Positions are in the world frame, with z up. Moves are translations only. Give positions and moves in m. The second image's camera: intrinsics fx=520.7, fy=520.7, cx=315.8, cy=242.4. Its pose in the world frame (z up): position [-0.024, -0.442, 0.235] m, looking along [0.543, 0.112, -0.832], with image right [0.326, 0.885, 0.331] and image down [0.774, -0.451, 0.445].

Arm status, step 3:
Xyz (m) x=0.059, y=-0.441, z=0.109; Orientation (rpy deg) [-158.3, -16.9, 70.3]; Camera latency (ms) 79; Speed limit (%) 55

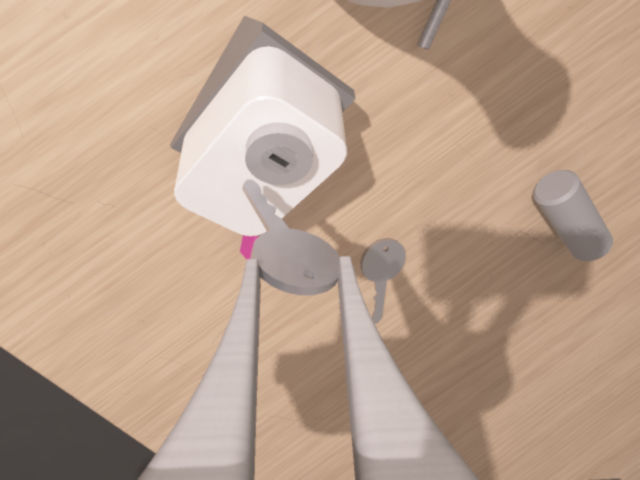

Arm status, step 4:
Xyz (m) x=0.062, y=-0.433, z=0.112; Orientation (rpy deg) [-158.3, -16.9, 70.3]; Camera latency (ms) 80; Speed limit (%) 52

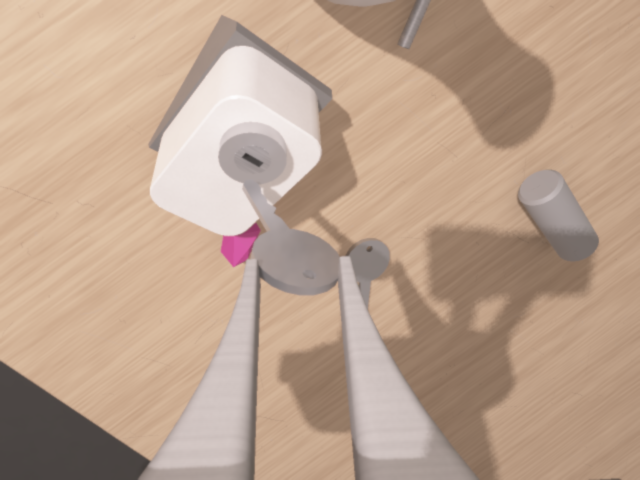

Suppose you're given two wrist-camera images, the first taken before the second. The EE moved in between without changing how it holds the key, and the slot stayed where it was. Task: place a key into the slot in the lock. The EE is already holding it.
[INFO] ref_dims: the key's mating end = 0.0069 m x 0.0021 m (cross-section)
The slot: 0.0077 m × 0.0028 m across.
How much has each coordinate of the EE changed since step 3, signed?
x=0.003, y=0.008, z=0.003

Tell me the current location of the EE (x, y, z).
x=0.062, y=-0.433, z=0.112
